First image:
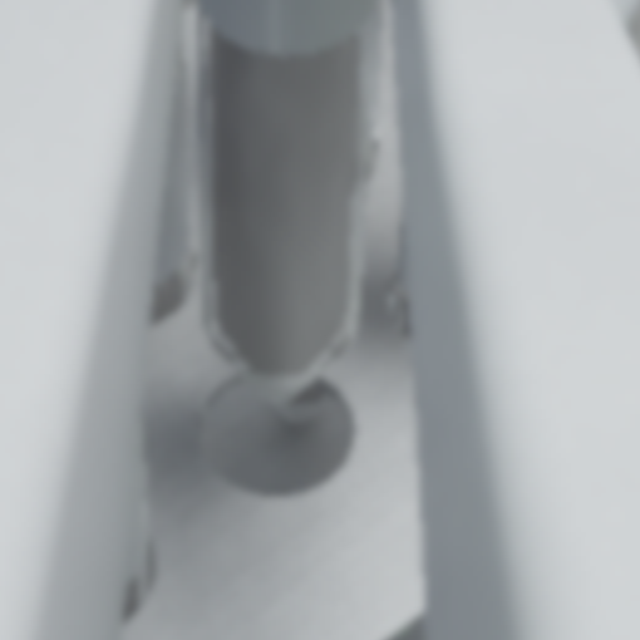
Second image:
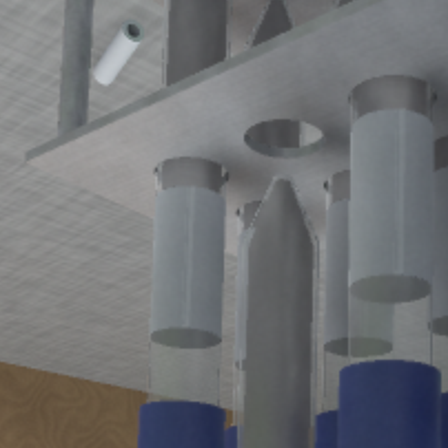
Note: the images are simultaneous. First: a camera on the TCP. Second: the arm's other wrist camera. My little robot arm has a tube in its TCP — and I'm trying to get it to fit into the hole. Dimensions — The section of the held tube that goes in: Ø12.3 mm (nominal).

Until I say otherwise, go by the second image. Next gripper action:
It's lined up and straight, so slide it straight in.
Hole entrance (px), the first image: (276, 429)
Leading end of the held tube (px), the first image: (278, 387)
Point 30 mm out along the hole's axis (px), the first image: (281, 221)
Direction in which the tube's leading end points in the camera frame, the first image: [-0.04, 0.75, 0.66]
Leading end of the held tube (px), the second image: (283, 178)
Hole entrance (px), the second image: (284, 139)
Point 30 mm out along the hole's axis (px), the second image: (279, 314)
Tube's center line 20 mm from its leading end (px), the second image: (280, 295)
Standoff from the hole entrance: 7 mm
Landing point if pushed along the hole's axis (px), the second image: (284, 139)
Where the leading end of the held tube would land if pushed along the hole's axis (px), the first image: (277, 429)
